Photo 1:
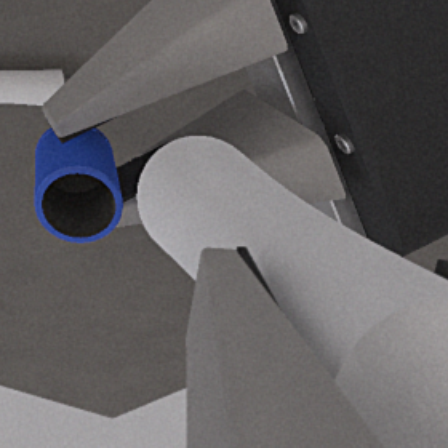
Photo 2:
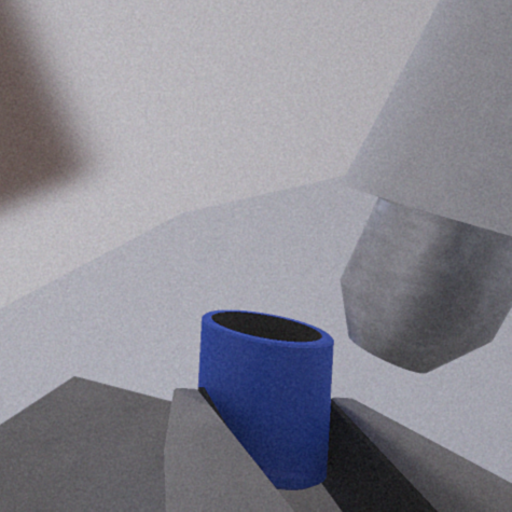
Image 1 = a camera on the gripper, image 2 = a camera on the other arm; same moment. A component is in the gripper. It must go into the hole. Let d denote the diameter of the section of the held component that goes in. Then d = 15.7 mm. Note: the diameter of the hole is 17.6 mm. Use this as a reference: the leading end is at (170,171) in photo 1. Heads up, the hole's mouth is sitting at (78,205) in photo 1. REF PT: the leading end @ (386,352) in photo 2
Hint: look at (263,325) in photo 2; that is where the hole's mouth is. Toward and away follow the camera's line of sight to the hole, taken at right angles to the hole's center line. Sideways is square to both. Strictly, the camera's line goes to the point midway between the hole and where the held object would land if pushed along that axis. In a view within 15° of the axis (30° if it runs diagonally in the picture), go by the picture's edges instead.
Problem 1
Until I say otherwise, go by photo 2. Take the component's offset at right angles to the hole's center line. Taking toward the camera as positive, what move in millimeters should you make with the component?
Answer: -18 mm
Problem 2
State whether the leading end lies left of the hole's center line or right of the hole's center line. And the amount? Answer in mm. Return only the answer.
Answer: right, 16 mm
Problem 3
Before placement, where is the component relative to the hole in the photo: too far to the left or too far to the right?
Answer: It's too far to the right.
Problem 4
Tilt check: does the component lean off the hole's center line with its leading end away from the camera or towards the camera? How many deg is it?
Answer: away, 3°
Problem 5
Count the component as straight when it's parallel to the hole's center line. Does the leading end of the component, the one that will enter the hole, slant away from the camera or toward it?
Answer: away
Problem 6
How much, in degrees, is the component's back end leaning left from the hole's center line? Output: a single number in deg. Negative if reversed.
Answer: -17
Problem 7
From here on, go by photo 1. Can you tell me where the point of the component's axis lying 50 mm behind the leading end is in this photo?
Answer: (264,256)
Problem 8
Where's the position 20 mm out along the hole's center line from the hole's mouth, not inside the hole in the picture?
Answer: (83,260)
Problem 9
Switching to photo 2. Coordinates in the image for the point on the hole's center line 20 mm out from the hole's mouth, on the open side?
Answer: (269,217)
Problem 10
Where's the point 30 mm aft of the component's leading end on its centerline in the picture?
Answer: (497,136)
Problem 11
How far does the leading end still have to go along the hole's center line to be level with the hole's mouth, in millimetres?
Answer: 4 mm
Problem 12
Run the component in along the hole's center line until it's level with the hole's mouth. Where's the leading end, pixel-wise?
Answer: (384,381)
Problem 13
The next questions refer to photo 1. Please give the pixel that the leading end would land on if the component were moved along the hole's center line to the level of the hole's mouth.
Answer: (167,163)
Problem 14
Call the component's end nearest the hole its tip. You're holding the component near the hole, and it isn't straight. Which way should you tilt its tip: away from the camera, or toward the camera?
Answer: toward
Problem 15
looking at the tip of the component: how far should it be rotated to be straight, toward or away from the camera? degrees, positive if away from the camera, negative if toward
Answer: -15°
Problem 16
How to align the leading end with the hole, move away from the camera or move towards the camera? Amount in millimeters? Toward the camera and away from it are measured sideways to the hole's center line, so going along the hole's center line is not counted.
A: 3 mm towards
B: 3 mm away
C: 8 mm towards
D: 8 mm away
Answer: D
